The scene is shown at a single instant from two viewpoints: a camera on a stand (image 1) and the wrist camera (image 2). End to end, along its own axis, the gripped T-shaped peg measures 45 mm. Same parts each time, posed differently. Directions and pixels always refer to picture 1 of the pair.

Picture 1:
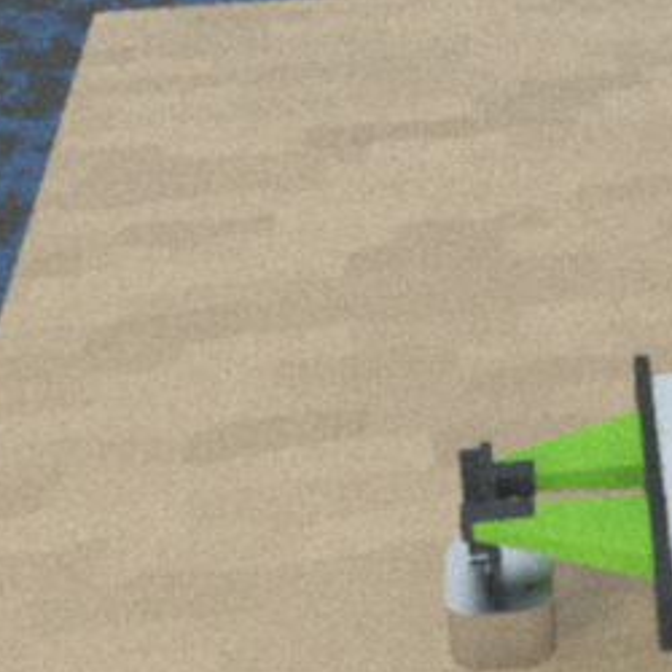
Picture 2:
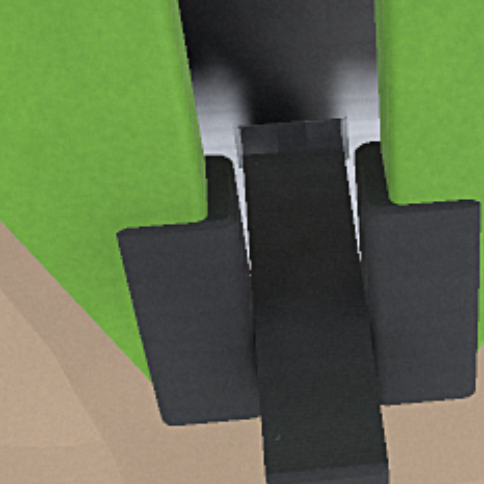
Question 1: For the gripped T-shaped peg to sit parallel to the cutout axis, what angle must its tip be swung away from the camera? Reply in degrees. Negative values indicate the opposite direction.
0

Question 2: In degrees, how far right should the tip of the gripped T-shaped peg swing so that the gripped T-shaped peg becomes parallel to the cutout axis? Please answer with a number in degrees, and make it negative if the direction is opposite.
0

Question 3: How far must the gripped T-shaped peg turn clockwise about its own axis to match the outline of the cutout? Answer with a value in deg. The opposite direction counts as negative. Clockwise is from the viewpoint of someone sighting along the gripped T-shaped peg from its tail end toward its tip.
0
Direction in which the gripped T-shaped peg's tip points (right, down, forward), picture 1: [0.01, 0.86, 0.51]

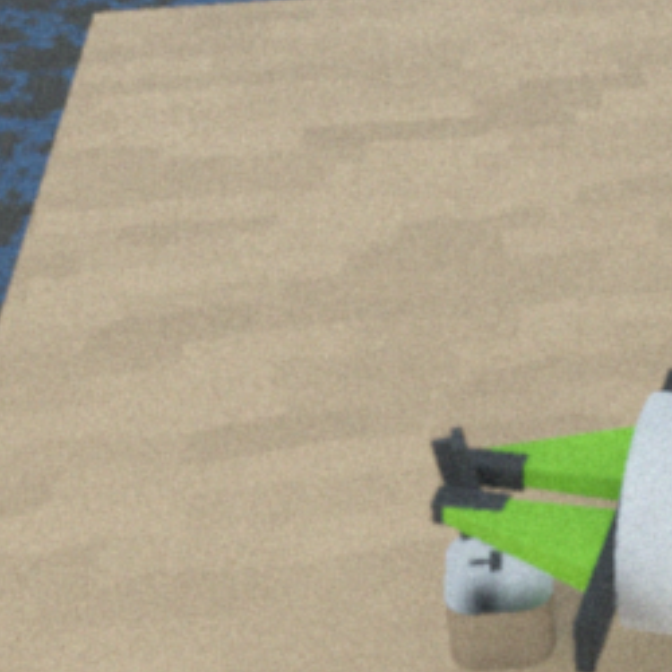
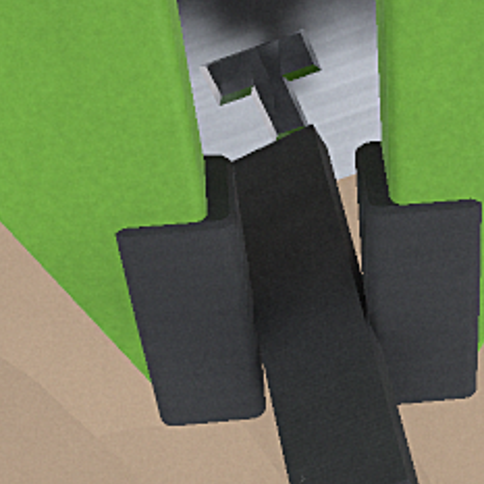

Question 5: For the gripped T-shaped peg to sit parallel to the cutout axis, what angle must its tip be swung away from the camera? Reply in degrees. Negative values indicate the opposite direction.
-3

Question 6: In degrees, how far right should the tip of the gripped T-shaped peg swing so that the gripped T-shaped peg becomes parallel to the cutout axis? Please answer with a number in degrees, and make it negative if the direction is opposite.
-9

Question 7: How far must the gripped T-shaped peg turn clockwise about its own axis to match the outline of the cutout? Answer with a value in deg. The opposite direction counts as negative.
5
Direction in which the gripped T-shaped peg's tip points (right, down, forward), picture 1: [0.15, 0.81, 0.56]

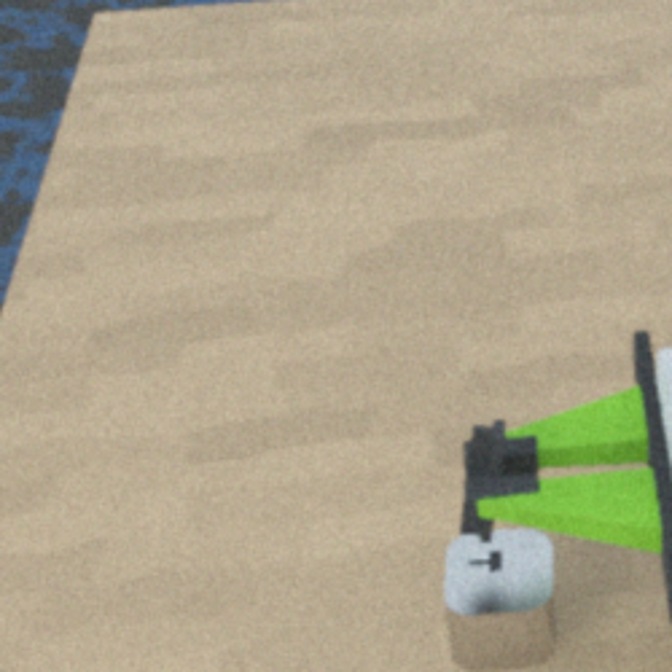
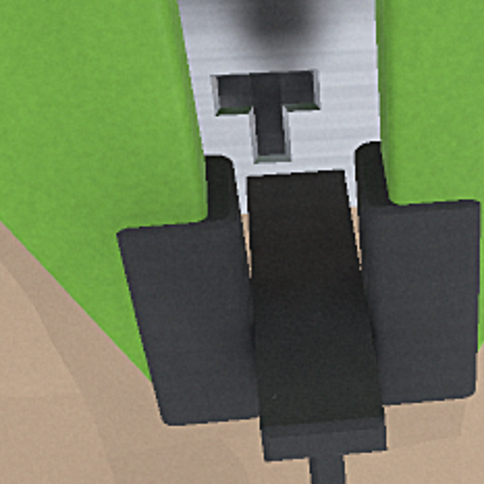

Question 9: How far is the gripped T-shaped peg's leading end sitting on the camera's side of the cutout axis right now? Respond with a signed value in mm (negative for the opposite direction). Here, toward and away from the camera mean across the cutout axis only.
2

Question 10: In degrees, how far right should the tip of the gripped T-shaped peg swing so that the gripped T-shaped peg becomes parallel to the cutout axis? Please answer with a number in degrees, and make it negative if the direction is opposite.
10

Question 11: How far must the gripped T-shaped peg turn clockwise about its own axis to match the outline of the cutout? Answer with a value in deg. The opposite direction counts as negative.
1
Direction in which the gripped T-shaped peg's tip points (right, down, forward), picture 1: [-0.17, 0.86, 0.48]
